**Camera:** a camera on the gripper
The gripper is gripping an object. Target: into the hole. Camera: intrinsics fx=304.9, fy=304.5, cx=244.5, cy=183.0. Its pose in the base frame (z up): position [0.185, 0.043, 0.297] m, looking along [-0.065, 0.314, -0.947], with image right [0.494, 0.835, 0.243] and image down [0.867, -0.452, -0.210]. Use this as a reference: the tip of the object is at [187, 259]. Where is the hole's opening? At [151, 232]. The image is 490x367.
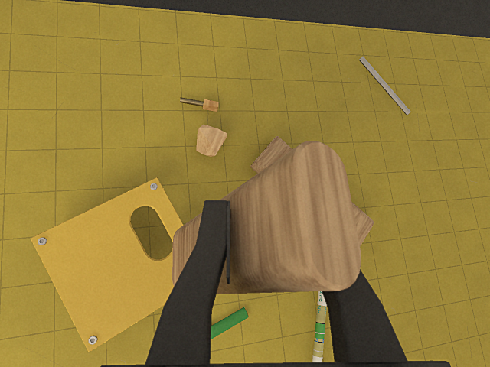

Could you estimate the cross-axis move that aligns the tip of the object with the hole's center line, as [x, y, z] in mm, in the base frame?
[-27.5, -11.3, 0.0]

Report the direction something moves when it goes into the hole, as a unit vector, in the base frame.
[0.00, 0.00, -1.00]

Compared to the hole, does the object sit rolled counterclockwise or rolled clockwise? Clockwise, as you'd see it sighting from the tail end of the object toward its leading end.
Clockwise

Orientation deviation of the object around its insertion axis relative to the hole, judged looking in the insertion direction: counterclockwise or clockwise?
clockwise

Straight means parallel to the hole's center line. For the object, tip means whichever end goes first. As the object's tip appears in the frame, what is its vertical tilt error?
Tip tilted down

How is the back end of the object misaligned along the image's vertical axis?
Tilted up

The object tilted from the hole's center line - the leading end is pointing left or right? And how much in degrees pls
Left, 13°

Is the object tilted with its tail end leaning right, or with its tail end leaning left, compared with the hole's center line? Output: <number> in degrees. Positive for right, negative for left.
+13

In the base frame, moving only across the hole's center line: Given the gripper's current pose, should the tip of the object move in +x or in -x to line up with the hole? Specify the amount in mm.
-x, 27.5 mm

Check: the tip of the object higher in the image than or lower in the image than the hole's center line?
Lower

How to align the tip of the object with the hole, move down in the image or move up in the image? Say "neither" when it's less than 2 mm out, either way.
Up
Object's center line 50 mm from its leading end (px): [220, 247]

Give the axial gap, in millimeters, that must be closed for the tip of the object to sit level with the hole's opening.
Hard to tell when looking along the axis: probably 29 to 53 mm. A look from the side would settle it.
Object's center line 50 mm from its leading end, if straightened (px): [195, 262]
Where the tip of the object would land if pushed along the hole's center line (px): [184, 257]
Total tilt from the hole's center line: 15°
